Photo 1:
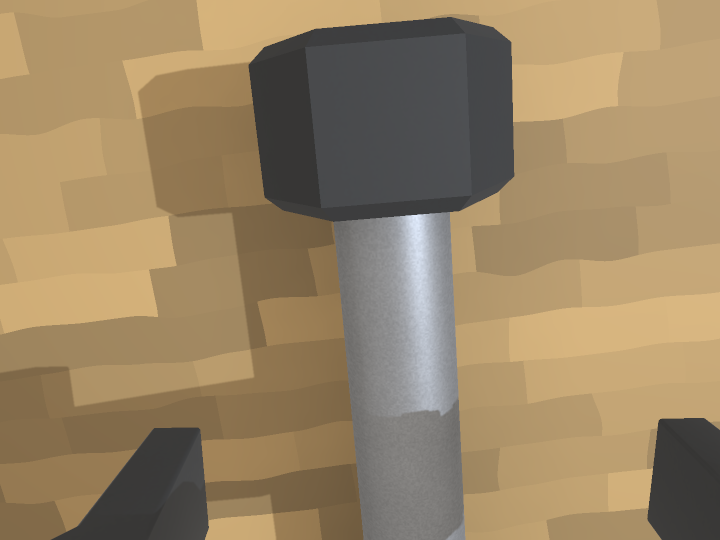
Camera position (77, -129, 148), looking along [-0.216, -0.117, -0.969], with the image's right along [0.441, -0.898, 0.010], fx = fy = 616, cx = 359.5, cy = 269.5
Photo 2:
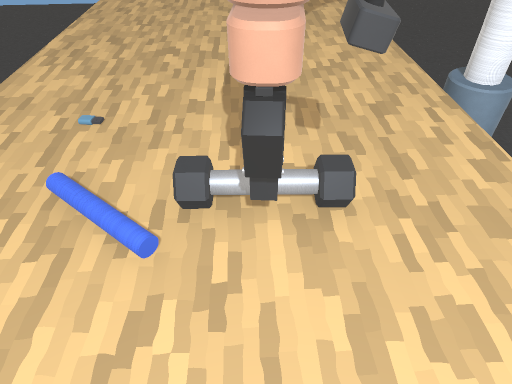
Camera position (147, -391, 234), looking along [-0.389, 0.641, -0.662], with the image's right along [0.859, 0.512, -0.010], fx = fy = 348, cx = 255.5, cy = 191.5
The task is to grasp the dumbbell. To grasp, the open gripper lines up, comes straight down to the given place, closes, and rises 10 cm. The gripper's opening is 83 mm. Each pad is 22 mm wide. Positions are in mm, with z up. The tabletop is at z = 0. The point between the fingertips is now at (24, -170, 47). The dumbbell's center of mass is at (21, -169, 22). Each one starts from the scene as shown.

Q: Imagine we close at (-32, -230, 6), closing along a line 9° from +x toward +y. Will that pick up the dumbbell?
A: No

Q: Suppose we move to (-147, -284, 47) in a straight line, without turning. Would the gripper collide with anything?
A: No

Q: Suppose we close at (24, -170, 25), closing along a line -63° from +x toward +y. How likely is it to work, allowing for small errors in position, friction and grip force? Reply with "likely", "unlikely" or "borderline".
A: borderline

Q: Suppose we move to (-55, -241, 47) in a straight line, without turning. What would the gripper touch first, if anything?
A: Nothing

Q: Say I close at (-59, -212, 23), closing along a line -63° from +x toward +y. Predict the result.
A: A finger catches its edge, and pushes it aside.

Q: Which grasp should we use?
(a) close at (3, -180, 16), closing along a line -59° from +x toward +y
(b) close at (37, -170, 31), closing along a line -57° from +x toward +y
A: (a)
